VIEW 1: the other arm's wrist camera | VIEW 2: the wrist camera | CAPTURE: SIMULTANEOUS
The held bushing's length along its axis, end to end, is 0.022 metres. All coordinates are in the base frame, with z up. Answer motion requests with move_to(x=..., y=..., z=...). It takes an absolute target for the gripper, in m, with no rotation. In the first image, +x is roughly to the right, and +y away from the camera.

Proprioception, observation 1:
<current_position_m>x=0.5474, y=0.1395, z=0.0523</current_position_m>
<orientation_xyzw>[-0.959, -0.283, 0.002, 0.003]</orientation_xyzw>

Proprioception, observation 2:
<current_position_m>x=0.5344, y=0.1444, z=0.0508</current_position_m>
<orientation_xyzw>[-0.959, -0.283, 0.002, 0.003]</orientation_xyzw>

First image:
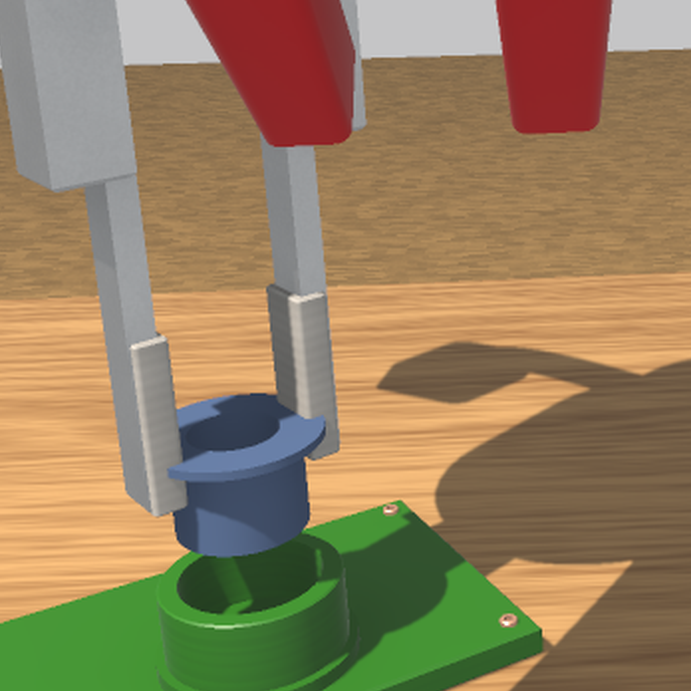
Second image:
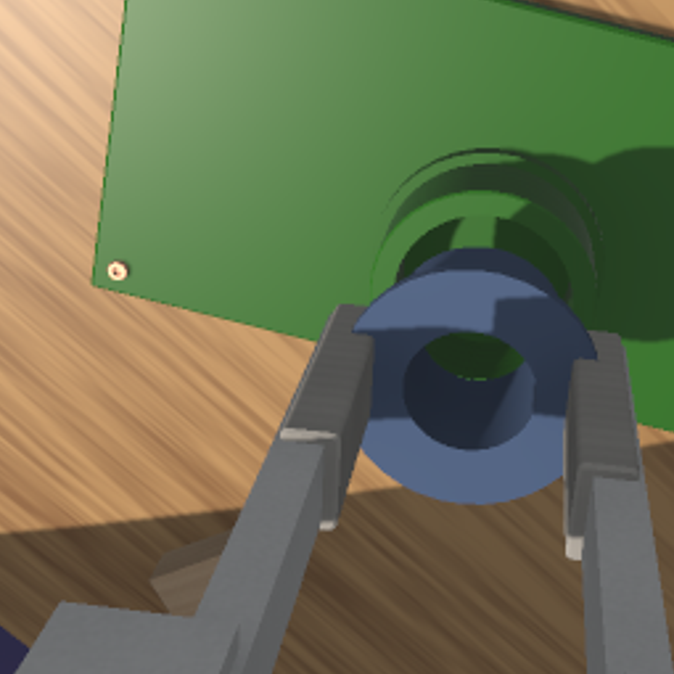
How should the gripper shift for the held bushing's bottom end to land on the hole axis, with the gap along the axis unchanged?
move_to(x=0.5347, y=0.1439, z=0.0508)
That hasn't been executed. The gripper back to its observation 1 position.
move_to(x=0.5474, y=0.1395, z=0.0523)
